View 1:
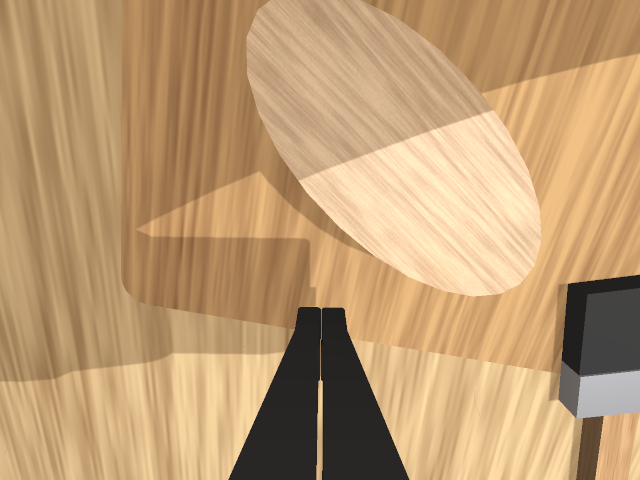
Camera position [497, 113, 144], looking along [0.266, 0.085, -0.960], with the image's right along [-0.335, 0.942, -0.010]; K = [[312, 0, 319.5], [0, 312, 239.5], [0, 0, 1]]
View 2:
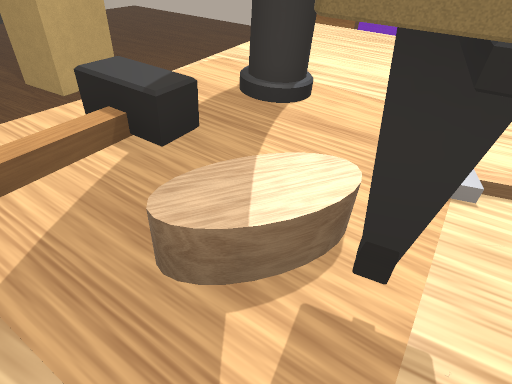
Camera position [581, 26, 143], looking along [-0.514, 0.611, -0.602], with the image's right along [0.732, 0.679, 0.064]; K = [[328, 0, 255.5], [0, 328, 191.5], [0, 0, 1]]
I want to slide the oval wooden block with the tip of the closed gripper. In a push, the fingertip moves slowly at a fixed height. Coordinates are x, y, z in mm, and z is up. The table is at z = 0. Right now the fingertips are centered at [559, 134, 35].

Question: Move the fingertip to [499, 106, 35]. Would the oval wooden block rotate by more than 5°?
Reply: Yes
